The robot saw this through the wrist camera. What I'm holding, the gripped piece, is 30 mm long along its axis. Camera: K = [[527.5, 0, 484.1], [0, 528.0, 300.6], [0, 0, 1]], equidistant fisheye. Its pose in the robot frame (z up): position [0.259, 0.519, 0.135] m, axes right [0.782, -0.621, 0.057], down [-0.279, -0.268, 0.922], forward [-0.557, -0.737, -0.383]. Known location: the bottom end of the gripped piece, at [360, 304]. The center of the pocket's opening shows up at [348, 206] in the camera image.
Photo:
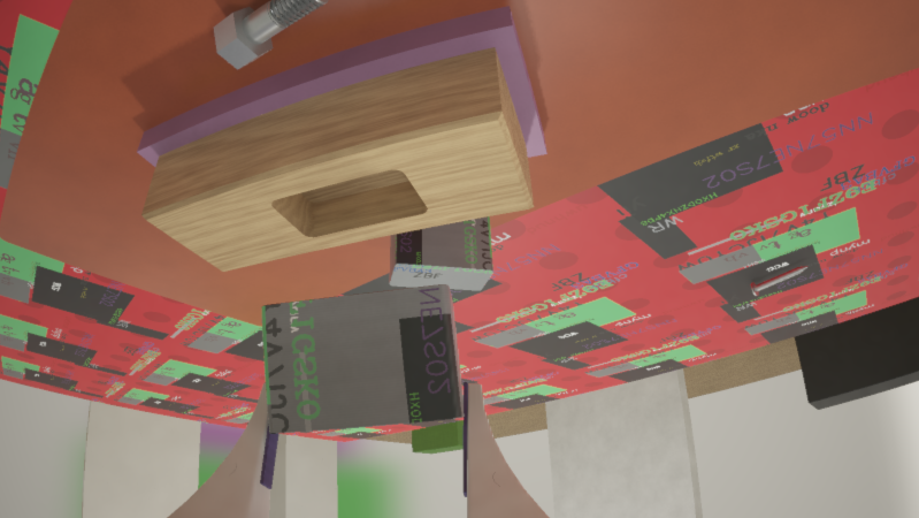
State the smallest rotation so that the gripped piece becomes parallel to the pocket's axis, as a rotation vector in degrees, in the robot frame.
[-11, 5, 0]
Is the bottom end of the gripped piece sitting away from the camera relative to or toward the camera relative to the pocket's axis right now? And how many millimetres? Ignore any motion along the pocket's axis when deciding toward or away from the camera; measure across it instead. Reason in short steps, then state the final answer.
Leading end at [360, 304], pocket at [348, 206]
Gap along the axis ≈ 45.6 mm
Pushed straight in, it lands at [369, 158]
Its miss has a component of 48.9 px toward the camera
Scale that way ≈ 1.84 px/mm
Offset = 48.9 / 1.84 = 26.6 mm
Final answer: 26.6 mm toward
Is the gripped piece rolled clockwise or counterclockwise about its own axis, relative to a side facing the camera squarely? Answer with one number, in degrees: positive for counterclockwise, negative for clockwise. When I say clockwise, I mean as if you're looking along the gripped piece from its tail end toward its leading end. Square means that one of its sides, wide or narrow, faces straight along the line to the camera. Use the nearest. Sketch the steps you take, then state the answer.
Across its leading end, its midline runs from [276, 313] to [451, 294]
Square to the camera, that would run from [271, 310] to [450, 297]
So it's rolled about 12° counterclockwise
Final answer: 12
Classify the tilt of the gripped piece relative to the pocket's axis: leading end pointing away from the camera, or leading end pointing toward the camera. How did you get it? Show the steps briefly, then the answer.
If it were straight, the gripped piece would be seen about 68° from end-on
It's seen about 78° from end-on
Its tail end leans 78 - 68 = 10° away from the camera, so its leading end points toward the camera
Final answer: toward
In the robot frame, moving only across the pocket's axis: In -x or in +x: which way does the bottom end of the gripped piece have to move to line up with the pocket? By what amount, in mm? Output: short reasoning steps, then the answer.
Move right ≈ -5.1 mm, along [0.60, -0.80, 0.00]
Move away from the camera ≈ 26.5 mm, along [-0.80, -0.60, 0.00]
x: -5.1 × 0.6 + 26.5 × -0.8 = -24.3 mm
Final answer: 24.3 mm -x
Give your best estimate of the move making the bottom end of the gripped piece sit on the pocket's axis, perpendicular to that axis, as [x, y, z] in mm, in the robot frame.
[-24.2, -12.0, 0.0]
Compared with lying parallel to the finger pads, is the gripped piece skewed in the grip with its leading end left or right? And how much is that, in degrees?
6 degrees left
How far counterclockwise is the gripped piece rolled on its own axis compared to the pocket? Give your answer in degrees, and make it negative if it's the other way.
-14
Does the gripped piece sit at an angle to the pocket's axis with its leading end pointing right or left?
left
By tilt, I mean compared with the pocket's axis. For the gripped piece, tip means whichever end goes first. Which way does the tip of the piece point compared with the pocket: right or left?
Left
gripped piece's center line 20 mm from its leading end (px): [367, 384]
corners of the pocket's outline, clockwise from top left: [267, 202], [400, 167], [430, 212], [308, 238]
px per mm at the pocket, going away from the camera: 1.6
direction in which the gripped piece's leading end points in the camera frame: [-0.12, -0.98, 0.18]
